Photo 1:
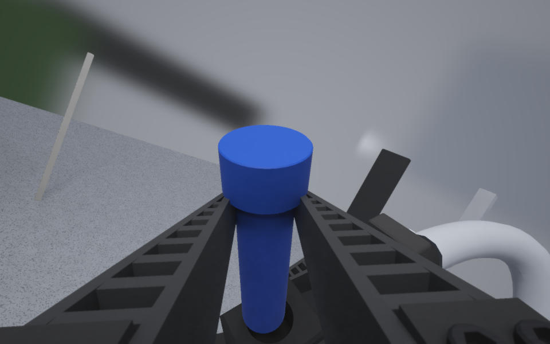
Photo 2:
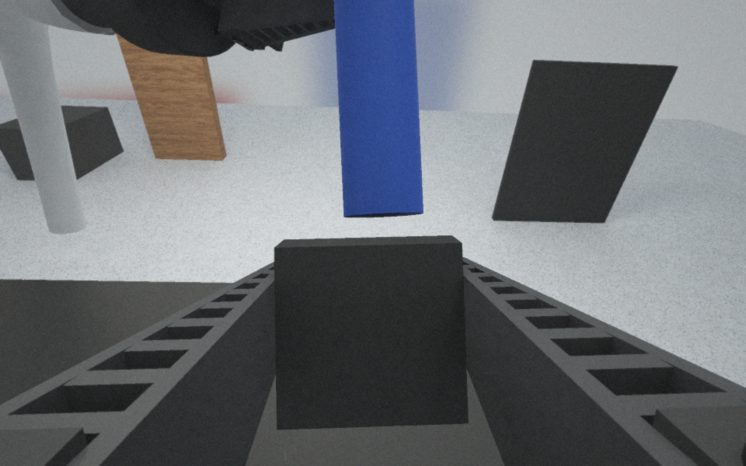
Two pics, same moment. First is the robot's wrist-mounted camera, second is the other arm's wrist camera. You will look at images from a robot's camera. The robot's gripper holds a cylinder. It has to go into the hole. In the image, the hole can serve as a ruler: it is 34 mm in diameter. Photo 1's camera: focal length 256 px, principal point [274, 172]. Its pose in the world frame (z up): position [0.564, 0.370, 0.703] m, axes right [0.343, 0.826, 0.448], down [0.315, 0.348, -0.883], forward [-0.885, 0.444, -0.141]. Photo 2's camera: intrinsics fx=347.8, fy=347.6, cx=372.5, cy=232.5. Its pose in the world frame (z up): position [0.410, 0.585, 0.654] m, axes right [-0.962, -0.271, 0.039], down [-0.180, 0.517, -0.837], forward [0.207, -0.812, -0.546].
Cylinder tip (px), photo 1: [263, 310]
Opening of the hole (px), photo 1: [269, 317]
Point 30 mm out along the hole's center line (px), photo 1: [269, 292]
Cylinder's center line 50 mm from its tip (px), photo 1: [264, 264]
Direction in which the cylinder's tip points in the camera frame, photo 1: [-0.03, 0.84, 0.54]
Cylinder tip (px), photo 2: [383, 215]
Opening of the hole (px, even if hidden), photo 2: [378, 238]
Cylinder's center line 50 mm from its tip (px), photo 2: [377, 80]
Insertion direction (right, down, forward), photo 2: [0.03, 1.00, -0.03]
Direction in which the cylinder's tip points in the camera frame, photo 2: [0.05, 1.00, 0.00]
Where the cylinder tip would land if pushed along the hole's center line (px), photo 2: [384, 238]
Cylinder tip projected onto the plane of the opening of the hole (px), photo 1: [264, 317]
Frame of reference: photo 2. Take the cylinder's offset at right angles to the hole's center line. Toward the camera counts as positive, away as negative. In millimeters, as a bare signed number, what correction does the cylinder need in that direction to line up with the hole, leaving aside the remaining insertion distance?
3.5
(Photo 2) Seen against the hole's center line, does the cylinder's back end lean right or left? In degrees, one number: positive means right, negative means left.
-1.1
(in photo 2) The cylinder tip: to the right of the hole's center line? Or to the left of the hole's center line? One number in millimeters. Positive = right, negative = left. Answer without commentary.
+2.0
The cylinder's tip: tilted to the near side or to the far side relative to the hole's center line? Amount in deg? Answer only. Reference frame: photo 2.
Far side, 1.8 degrees
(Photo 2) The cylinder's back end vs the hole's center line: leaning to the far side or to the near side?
Near side
